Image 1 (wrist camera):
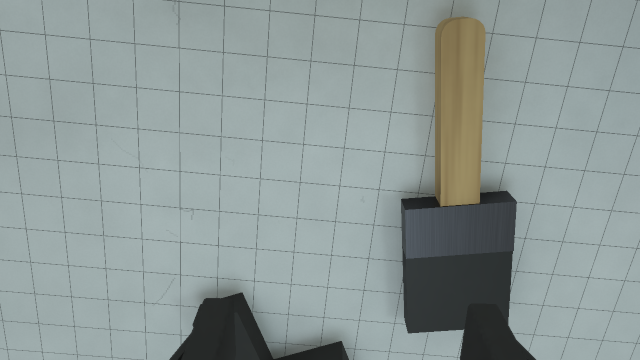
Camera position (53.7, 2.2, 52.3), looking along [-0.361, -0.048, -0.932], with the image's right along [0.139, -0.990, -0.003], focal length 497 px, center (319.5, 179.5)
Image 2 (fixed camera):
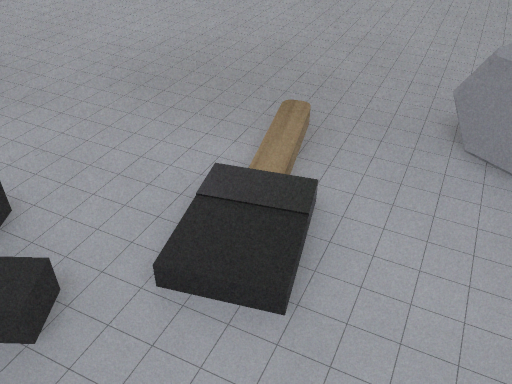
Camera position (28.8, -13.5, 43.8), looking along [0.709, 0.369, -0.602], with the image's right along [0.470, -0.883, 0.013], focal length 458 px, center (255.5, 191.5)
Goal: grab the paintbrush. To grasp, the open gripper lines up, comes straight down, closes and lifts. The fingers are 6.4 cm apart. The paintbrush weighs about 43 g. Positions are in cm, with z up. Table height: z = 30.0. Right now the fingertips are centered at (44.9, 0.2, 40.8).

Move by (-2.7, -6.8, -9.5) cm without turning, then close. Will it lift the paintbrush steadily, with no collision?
No.

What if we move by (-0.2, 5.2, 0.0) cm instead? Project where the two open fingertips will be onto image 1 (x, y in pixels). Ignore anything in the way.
(48, 312) and (279, 317)
